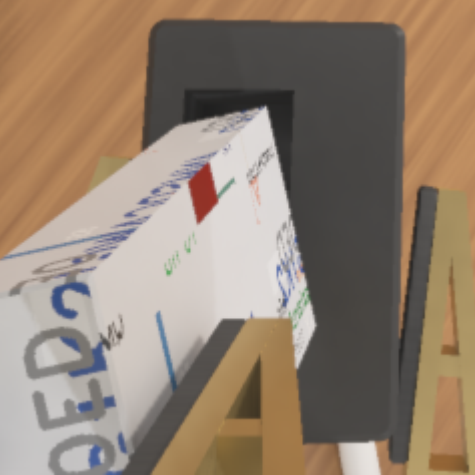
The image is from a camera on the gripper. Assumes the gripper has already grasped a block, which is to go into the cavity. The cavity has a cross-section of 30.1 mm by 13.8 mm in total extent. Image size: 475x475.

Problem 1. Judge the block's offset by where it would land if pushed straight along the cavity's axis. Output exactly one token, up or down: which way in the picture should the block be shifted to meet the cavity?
up

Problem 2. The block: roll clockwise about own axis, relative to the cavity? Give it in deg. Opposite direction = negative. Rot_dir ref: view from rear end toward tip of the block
-13

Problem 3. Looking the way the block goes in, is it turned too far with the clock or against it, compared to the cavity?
Against it

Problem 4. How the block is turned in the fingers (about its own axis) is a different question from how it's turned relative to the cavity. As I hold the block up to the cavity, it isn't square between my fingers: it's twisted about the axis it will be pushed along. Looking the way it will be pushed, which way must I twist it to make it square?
Clockwise

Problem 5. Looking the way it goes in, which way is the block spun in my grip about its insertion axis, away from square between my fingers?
Counterclockwise

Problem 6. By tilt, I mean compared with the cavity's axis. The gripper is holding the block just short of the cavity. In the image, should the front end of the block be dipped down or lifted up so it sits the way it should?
down

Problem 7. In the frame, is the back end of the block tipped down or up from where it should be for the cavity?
down

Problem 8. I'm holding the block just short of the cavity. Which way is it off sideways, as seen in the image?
Right.

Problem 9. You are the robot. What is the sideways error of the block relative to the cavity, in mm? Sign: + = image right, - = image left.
+2 mm

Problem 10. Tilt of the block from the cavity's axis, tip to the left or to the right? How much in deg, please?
right, 7 deg

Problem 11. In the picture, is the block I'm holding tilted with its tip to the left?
No
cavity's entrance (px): (233, 209)
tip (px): (247, 225)
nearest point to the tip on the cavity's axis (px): (227, 209)
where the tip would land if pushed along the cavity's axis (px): (252, 225)
